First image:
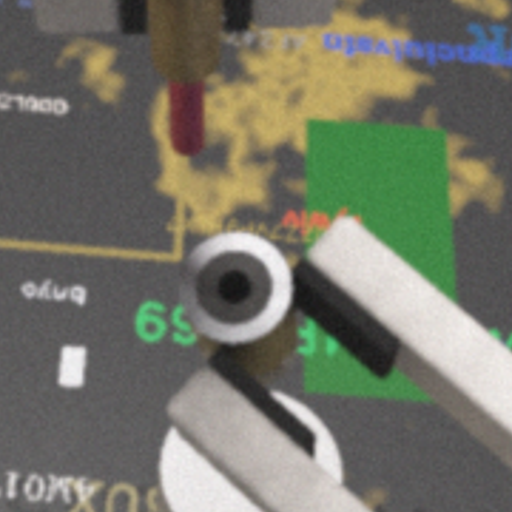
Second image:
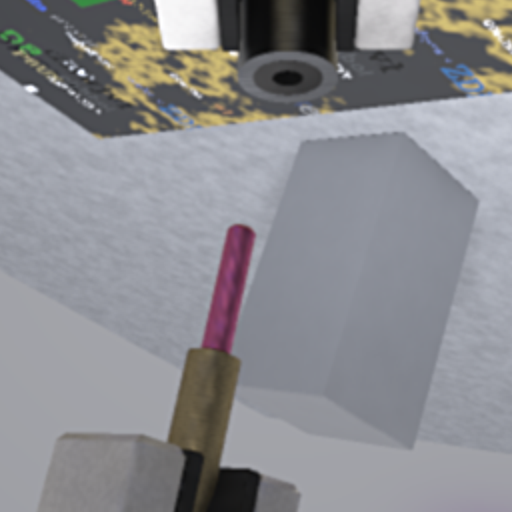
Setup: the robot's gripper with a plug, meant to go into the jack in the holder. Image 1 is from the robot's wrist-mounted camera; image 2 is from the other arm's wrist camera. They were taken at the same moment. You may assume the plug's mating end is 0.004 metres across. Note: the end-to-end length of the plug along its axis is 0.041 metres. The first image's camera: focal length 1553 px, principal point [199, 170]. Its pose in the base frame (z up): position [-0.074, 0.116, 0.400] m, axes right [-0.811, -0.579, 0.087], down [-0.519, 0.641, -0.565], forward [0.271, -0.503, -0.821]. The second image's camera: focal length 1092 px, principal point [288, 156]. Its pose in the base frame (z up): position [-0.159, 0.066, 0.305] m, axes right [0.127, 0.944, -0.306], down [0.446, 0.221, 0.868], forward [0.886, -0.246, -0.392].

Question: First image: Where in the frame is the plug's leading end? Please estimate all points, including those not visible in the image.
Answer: [187, 144]
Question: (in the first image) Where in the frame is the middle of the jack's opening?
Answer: [234, 287]
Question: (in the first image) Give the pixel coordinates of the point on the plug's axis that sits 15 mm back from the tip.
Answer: [186, 70]
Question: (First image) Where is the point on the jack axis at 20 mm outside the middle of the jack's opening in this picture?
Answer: [219, 235]
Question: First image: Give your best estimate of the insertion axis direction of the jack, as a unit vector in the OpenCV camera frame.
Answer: [0.10, 0.35, 0.93]
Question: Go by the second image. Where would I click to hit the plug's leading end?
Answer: [242, 227]
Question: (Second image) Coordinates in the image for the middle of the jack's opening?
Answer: [287, 78]
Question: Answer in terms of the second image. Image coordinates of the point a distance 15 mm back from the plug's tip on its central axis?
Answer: [219, 334]
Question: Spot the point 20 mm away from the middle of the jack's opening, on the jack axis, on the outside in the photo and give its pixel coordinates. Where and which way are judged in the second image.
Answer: [287, 215]
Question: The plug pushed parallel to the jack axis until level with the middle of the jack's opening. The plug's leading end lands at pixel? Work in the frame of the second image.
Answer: [245, 116]
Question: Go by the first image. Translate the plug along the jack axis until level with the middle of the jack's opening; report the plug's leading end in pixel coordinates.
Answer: [203, 195]
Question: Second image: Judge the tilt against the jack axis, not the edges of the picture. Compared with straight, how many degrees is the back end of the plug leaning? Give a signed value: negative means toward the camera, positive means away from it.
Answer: +2°
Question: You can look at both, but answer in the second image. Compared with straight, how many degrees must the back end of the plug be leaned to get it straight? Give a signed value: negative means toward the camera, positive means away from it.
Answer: -2°
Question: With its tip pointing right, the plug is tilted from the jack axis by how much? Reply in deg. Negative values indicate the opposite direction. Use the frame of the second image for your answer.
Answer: 11
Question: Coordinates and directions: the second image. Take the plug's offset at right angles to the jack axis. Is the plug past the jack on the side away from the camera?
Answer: Yes
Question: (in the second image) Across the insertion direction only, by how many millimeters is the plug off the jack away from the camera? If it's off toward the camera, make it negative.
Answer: +11.0 mm
